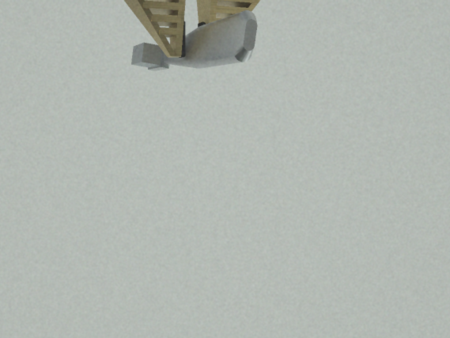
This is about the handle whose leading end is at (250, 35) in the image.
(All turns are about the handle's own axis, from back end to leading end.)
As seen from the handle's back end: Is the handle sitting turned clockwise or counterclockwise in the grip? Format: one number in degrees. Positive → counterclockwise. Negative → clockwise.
8
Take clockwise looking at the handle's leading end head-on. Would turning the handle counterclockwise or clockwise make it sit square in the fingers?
Counterclockwise
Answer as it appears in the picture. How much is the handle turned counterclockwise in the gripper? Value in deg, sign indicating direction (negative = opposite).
-8
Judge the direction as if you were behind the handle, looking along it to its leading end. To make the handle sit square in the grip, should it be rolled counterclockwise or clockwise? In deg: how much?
Clockwise, 8 degrees
